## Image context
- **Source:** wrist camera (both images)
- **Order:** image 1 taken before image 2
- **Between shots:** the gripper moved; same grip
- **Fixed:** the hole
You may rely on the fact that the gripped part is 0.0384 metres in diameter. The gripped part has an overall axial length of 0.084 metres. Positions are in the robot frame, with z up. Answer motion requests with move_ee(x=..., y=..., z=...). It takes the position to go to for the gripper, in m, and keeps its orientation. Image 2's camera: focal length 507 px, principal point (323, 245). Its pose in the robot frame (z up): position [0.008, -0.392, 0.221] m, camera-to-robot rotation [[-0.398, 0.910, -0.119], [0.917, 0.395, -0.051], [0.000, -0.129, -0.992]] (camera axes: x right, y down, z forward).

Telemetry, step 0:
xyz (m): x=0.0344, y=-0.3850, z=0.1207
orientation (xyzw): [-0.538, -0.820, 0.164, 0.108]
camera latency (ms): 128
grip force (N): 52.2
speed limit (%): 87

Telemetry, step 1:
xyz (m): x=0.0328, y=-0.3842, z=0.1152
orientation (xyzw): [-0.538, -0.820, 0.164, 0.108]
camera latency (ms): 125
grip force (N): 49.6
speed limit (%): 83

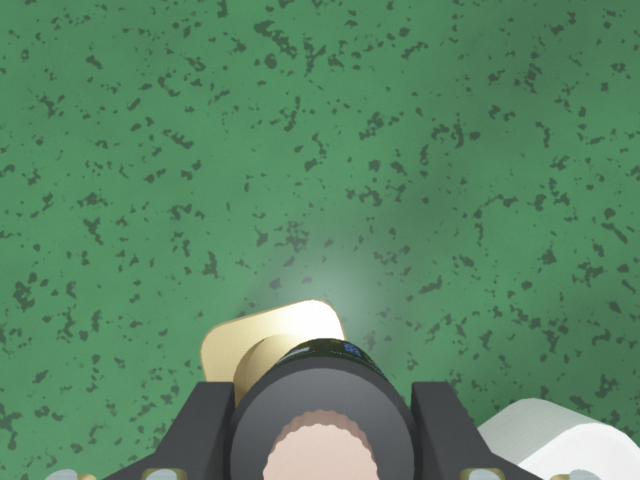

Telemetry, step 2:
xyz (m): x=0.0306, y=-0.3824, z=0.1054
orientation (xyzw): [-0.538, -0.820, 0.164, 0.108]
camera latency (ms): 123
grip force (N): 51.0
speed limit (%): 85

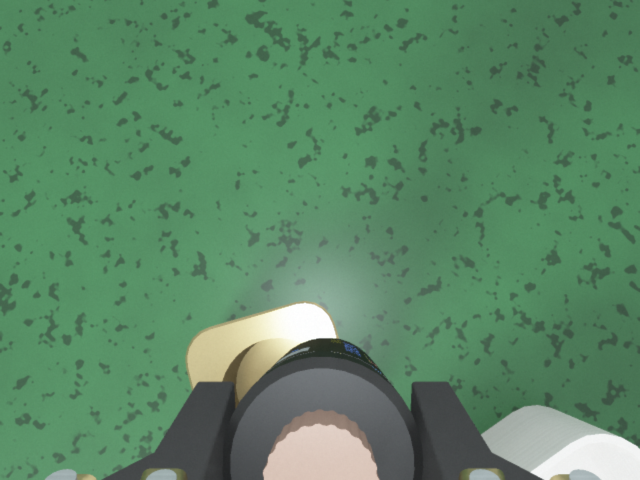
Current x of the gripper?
0.0306 m
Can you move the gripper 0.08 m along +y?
move_ee(x=0.0306, y=-0.3024, z=0.1054)
